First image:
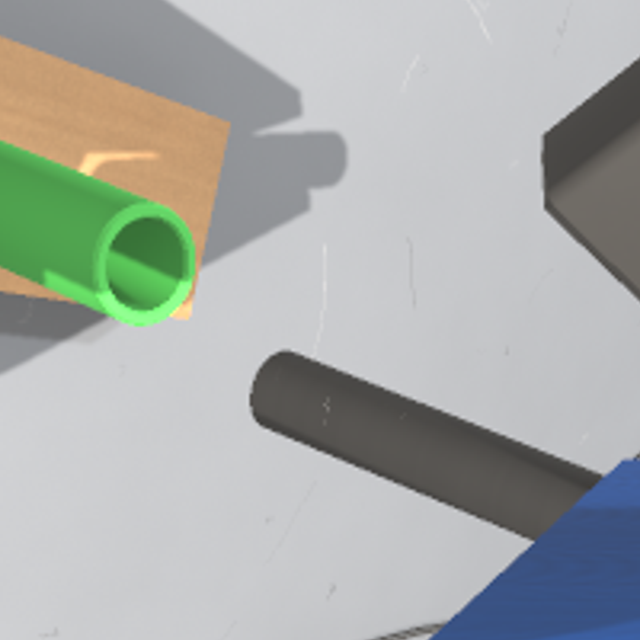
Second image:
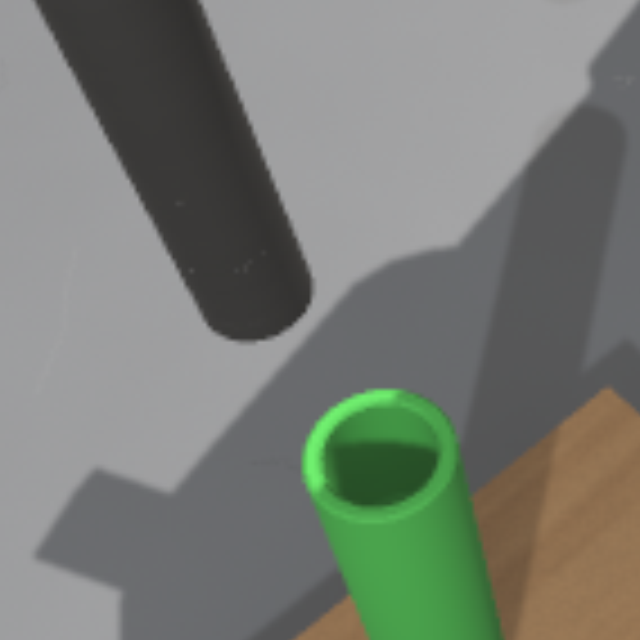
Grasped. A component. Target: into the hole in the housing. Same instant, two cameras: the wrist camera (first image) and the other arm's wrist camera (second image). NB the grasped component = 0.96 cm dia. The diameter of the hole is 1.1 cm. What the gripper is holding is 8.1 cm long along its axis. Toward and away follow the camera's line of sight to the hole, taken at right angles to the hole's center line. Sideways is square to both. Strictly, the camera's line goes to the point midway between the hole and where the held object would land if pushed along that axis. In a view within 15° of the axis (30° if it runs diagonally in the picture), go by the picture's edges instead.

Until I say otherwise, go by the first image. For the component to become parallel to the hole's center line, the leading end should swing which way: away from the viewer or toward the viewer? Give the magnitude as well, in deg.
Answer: away, 3 degrees

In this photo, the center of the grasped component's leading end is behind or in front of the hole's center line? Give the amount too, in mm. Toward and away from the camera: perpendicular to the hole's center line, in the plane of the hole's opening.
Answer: behind, 4 mm

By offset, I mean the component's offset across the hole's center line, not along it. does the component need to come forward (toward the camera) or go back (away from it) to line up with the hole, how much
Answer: forward, 4 mm

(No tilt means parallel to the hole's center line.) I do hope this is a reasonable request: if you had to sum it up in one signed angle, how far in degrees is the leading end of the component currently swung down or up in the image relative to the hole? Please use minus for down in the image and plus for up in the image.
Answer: -2°

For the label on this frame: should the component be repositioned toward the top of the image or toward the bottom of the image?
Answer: Top
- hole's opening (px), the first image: (148, 266)
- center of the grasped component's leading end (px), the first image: (279, 390)
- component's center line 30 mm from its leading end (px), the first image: (496, 479)
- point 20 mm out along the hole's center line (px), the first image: (277, 321)
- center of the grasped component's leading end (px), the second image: (256, 294)
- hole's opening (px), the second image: (379, 452)
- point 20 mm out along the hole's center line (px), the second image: (340, 329)
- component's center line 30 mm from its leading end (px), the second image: (143, 50)
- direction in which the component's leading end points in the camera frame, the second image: [0.05, 0.55, 0.83]
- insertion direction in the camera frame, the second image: [0.03, 0.59, 0.81]
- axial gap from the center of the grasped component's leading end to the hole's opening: 20 mm
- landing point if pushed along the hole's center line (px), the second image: (304, 419)
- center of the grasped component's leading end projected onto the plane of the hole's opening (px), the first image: (154, 334)

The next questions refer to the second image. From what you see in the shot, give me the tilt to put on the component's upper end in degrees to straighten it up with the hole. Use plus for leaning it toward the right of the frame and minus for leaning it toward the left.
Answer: 2°

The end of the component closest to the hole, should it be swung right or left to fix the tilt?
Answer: It should be swung left.

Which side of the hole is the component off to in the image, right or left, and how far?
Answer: Left, 6 mm

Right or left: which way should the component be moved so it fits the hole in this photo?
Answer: right
